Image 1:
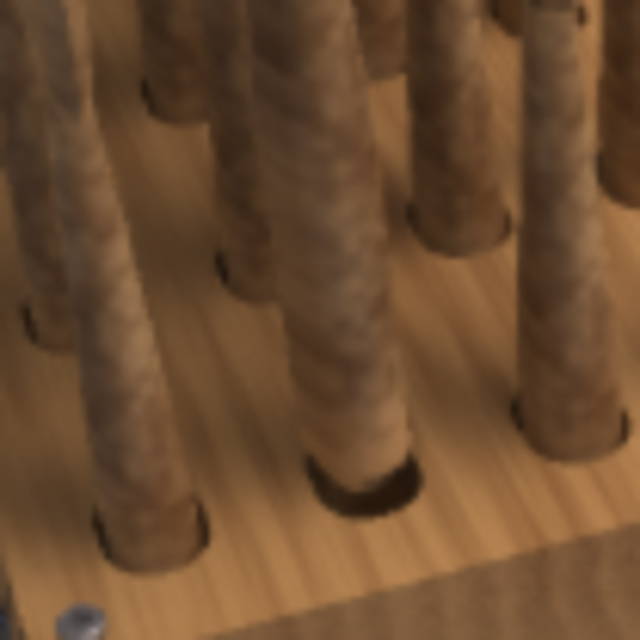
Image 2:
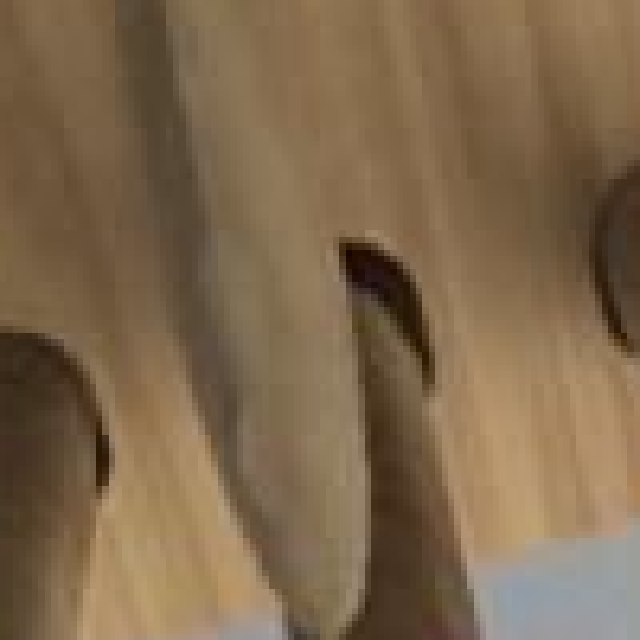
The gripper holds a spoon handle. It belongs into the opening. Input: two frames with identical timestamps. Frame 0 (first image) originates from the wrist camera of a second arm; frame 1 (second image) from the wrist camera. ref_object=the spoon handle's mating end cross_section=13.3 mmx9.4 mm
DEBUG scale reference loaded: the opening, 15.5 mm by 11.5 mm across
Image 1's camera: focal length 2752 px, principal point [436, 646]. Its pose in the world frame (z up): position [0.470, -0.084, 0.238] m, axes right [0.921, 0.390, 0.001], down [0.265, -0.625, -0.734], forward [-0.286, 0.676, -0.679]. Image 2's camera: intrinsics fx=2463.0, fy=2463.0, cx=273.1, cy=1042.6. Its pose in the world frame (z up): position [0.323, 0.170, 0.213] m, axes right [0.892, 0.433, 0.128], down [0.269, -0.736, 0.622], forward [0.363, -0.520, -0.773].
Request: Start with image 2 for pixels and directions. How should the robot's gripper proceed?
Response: Roll the spoon handle 18 deg clockwise, as seen from its rear end. Then guide it straight in.
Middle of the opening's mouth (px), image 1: [363, 471]
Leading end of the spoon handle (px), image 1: [357, 469]
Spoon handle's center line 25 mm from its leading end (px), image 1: [333, 277]
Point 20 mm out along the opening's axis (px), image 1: [345, 319]
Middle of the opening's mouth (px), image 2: [345, 349]
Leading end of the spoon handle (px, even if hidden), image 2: [335, 346]
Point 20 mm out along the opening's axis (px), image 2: [368, 487]
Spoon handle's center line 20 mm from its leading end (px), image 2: [358, 484]
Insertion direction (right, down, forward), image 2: [-0.05, -0.64, 0.77]
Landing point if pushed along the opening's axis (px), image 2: [335, 345]
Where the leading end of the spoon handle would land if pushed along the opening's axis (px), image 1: [357, 470]
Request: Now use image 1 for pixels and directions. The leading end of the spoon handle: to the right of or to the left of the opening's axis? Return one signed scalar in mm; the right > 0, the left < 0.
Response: -0.6
